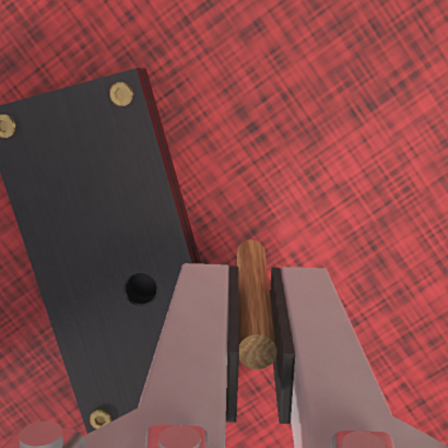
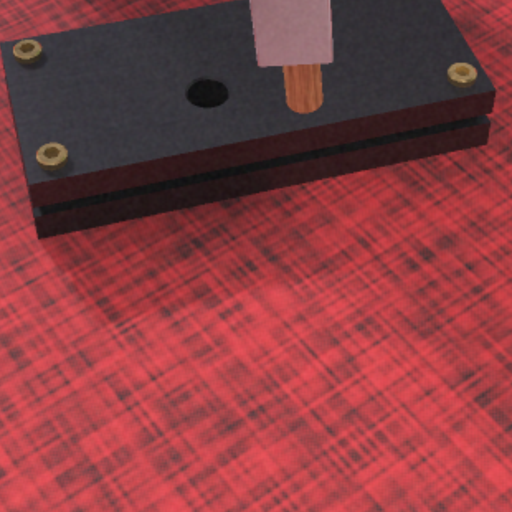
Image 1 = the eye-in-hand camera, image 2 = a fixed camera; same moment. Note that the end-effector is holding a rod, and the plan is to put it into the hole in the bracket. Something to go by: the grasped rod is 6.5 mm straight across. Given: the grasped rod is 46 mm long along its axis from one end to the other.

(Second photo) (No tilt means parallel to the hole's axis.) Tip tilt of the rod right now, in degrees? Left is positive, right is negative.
-5.1°
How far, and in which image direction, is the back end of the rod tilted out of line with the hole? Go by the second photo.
5.1° to the left
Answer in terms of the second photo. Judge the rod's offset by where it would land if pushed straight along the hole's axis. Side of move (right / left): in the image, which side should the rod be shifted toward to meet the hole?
Left
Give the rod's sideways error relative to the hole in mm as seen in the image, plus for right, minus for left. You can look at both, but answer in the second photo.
+19 mm
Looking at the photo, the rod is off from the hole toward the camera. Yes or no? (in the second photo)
Yes
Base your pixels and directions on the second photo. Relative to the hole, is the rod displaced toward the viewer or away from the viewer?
Toward the viewer
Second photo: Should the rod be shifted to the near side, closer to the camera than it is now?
No
